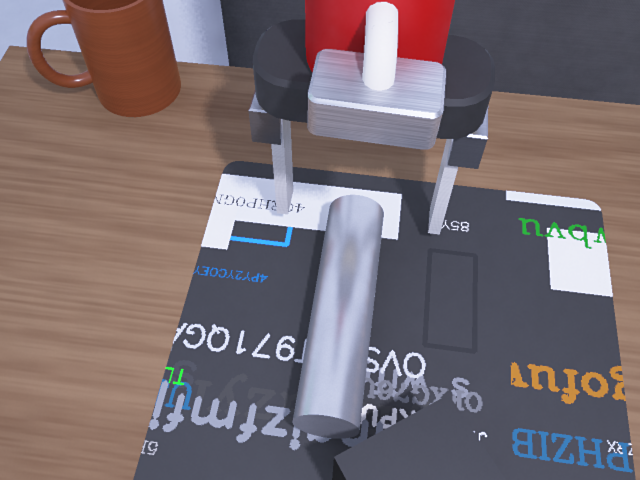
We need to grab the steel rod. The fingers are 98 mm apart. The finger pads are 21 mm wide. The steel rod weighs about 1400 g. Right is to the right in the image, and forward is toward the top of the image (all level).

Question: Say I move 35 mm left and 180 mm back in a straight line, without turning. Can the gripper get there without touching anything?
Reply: No
